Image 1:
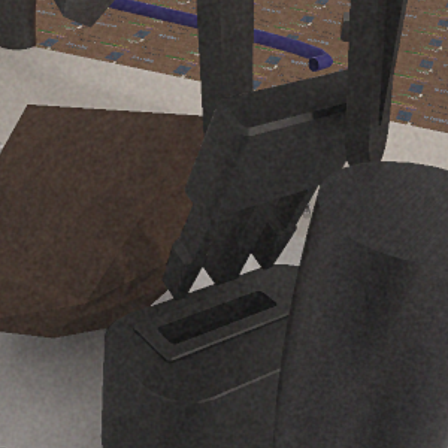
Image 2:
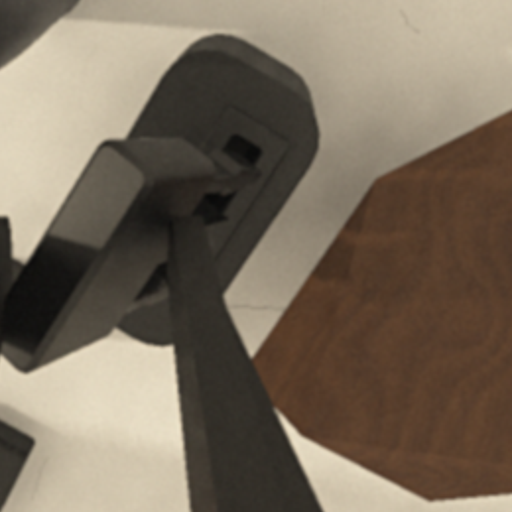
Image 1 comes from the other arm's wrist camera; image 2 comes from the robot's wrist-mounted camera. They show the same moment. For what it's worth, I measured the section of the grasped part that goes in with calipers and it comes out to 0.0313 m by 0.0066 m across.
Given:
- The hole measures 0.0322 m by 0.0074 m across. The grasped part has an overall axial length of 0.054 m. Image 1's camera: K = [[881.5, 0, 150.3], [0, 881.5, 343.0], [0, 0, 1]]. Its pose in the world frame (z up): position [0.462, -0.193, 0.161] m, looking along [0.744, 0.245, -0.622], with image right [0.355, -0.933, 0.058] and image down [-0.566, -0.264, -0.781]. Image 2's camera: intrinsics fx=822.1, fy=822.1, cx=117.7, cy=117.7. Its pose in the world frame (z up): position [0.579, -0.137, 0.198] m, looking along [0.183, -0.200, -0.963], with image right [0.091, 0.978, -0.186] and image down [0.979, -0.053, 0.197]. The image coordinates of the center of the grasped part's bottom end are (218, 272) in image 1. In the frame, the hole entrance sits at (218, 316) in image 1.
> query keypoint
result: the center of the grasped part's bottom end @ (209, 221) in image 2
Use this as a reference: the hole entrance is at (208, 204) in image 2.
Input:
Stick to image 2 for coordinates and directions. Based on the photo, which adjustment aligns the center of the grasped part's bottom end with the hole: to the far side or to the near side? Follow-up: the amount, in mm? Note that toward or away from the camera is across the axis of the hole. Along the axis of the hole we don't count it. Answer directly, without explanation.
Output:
far side, 0.9 mm

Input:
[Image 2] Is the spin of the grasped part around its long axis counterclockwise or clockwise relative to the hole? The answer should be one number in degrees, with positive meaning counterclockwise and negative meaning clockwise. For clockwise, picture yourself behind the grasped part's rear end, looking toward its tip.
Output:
-1

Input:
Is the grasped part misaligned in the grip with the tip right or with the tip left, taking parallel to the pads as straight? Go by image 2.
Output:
right

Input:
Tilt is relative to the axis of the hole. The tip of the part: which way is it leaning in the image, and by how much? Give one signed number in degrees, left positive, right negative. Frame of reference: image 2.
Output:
-19°

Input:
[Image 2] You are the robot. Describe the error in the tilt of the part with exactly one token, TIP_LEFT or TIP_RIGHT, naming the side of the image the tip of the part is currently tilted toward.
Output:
TIP_RIGHT

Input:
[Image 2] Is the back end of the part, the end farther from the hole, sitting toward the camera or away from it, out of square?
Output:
Toward the camera

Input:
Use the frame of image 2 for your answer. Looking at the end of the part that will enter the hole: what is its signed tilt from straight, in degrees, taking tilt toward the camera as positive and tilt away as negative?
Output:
-8°

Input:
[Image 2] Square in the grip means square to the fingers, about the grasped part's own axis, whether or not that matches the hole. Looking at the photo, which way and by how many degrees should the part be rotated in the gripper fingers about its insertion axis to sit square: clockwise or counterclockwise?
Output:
counterclockwise, 35°

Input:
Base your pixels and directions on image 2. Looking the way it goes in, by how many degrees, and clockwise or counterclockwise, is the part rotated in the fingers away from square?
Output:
It's rotated 35° clockwise away from square.

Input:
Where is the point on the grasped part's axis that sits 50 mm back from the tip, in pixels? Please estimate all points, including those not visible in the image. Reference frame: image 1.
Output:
(298, 111)

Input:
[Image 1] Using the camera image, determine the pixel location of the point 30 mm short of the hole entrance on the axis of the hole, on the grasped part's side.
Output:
(232, 207)

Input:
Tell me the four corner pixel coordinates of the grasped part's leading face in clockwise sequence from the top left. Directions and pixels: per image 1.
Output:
(161, 278), (258, 246), (273, 266), (175, 301)

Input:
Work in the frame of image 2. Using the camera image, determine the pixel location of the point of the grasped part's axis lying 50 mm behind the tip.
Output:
(76, 256)

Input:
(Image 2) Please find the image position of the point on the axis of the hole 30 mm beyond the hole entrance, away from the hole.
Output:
(194, 256)

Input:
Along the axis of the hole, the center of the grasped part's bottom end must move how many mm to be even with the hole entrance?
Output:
12.6 mm

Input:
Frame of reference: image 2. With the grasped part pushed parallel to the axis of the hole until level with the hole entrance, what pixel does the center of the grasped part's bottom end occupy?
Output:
(213, 202)

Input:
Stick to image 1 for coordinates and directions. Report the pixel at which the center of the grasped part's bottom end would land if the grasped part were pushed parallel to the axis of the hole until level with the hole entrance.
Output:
(213, 316)
